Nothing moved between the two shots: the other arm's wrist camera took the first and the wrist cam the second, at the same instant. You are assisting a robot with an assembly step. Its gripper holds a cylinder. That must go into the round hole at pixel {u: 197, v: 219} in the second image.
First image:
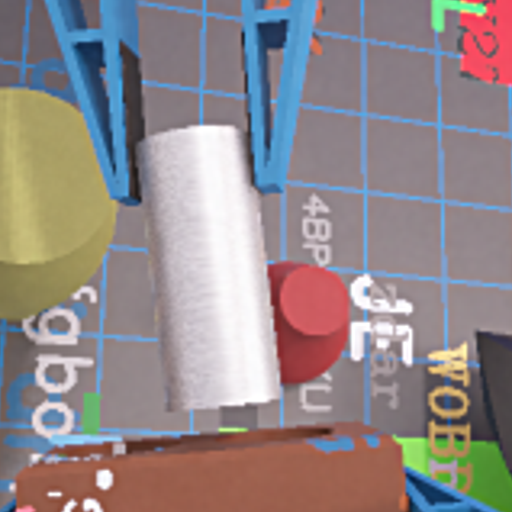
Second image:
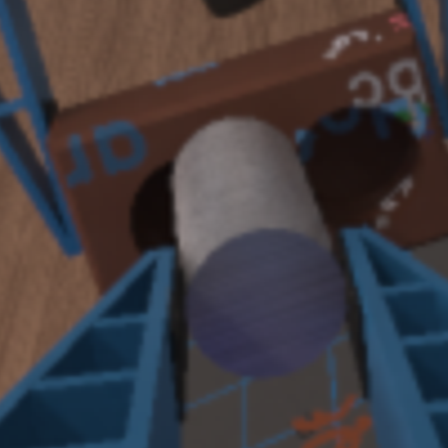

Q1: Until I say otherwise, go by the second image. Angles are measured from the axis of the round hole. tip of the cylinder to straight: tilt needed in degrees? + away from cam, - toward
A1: +2°
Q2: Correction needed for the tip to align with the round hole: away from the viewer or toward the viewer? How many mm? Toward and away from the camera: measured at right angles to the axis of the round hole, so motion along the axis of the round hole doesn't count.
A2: Away, 8 mm
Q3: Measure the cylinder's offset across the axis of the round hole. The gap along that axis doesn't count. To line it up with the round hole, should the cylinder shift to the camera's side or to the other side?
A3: the other side
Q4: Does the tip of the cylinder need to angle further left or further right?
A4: Further right
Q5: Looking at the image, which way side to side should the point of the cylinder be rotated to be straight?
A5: Right
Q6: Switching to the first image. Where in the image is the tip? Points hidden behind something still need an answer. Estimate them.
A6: (224, 404)
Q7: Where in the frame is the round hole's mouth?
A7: (274, 435)
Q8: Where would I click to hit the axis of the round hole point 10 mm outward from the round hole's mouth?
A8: (269, 377)
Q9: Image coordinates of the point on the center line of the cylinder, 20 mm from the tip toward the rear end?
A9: (210, 284)
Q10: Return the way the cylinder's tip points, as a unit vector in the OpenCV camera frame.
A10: [0.12, 0.99, -0.03]
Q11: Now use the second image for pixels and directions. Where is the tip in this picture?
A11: (237, 179)
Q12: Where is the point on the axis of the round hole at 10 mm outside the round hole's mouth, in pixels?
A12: (197, 242)
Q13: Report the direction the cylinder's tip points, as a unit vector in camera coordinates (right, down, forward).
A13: [-0.17, -0.24, 0.96]
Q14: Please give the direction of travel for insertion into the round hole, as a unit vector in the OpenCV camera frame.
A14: [-0.12, -0.21, 0.97]
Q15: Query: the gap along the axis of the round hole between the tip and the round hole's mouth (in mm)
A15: 6 mm
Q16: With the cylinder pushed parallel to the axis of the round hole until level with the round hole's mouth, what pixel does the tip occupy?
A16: (236, 166)
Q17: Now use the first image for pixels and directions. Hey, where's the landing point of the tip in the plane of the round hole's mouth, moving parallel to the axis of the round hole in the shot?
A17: (227, 442)
